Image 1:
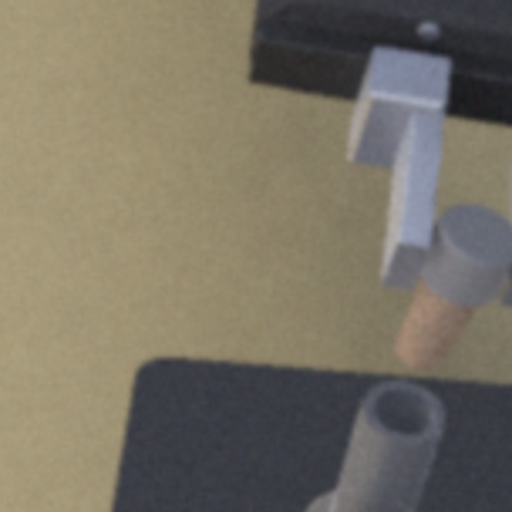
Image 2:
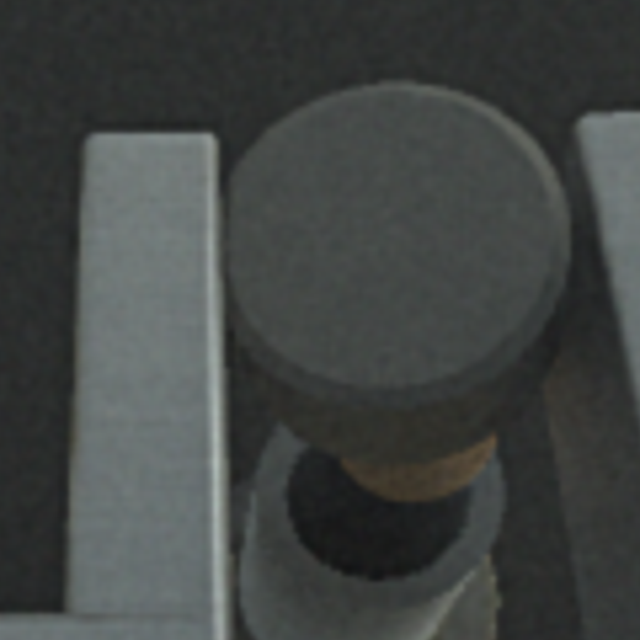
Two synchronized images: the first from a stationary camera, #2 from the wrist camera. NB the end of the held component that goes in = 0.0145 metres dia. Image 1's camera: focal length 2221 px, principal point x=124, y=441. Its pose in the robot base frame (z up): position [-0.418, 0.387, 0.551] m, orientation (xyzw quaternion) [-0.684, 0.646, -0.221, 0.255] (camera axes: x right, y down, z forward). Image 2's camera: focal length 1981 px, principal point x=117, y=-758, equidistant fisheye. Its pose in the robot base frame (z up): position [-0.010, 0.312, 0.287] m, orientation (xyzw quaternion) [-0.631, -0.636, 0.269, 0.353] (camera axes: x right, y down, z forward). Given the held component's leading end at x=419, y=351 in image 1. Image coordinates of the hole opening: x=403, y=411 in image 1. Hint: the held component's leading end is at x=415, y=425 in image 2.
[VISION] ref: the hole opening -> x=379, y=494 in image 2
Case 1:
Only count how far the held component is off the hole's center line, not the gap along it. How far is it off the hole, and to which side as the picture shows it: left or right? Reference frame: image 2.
0.8 mm to the right
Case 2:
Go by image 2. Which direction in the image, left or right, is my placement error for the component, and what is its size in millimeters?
Right, 0.8 mm
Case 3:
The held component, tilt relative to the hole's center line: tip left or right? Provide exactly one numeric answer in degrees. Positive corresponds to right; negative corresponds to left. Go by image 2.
+8
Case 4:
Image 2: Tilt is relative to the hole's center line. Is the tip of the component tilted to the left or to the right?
The tip is tilted to the right.
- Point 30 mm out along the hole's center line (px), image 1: x=429, y=328
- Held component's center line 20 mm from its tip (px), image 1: x=448, y=296
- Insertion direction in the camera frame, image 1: [-0.11, 0.65, 0.75]
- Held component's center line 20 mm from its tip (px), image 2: x=404, y=347
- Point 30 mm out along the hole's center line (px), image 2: x=416, y=398
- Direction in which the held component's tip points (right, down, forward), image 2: [0.16, 0.76, 0.64]
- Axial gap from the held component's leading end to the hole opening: 21.8 mm
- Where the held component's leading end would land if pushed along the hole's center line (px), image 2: x=388, y=492
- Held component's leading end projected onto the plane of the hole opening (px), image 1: x=400, y=411
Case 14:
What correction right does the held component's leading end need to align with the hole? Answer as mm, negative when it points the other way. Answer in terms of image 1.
+0.7
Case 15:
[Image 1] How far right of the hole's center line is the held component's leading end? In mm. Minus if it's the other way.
-0.7
